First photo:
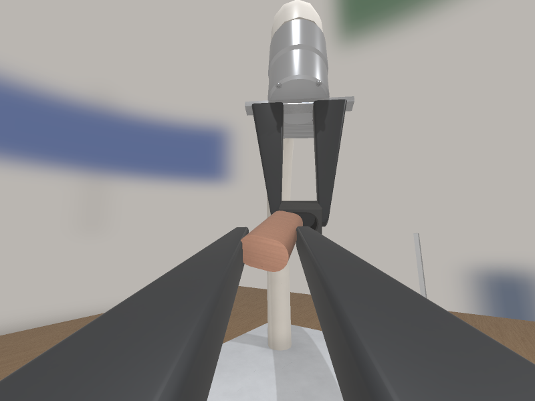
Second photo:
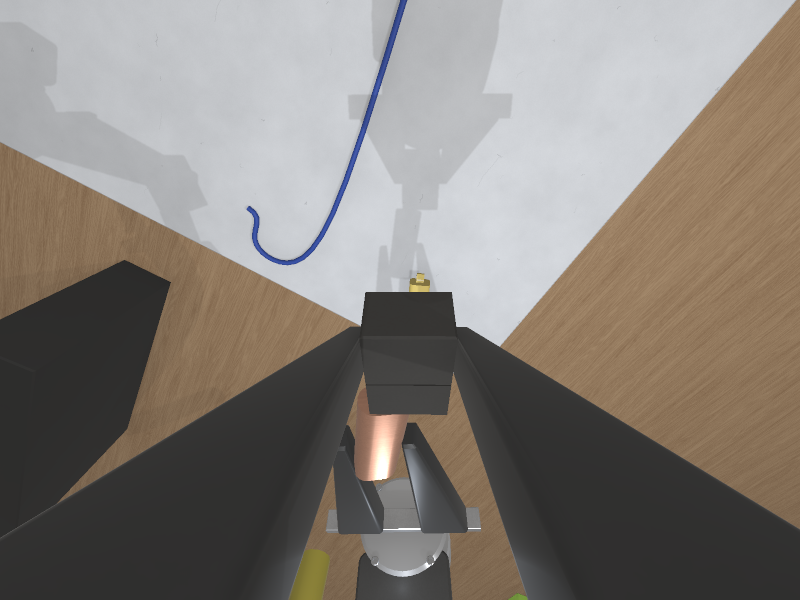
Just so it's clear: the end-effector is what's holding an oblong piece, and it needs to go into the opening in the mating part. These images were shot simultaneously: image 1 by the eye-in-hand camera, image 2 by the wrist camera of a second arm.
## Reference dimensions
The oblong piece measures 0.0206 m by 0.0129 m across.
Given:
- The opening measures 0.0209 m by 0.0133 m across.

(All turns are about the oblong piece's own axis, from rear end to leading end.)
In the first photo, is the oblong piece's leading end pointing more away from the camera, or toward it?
away

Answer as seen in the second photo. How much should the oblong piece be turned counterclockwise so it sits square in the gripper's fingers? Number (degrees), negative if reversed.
-11

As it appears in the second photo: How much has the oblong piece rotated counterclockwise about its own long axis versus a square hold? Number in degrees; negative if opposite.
11

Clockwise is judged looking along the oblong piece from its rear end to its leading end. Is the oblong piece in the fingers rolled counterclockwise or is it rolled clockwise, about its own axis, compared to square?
clockwise

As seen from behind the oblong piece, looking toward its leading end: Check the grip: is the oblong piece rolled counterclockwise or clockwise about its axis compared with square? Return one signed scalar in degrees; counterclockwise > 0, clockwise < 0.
-11
